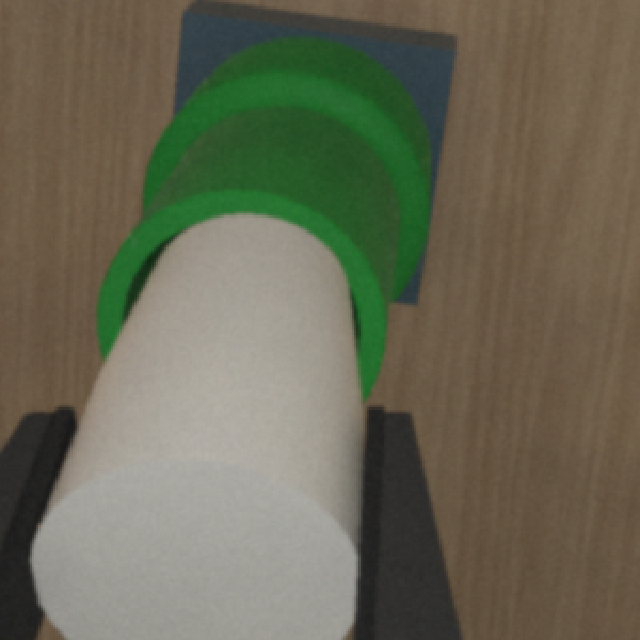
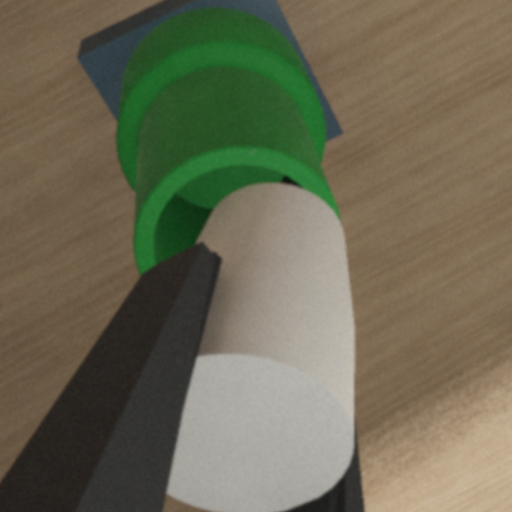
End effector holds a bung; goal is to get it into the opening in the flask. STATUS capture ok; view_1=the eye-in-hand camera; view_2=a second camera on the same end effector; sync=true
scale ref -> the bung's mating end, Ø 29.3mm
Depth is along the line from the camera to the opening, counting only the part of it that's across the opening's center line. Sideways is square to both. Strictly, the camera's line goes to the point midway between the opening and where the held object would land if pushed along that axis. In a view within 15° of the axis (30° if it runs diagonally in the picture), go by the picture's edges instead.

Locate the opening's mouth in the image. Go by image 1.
(241, 330)
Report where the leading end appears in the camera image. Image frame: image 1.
(251, 296)
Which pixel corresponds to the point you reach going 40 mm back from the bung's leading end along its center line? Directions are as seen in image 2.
(243, 414)
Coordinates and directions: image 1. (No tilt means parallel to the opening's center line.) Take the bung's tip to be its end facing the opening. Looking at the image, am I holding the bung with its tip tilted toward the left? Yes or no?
Yes
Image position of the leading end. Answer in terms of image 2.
(275, 240)
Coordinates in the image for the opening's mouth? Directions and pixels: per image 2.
(240, 242)
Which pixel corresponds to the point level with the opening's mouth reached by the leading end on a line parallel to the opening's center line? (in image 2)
(273, 231)
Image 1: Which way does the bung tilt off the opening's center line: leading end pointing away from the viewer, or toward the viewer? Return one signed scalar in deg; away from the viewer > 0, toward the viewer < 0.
-14
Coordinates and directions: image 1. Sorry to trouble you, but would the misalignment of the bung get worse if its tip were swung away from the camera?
No
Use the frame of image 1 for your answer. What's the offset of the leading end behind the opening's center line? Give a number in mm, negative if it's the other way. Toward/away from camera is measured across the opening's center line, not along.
-6.1
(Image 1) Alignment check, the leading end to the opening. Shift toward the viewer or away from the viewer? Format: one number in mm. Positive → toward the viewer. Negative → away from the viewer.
-6.1
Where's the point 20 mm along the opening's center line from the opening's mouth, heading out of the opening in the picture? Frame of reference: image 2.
(249, 301)
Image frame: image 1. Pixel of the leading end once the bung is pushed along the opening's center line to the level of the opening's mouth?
(255, 286)
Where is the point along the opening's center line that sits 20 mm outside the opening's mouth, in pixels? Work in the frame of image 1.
(215, 399)
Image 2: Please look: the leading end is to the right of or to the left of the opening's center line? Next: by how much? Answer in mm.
right, 6.1 mm
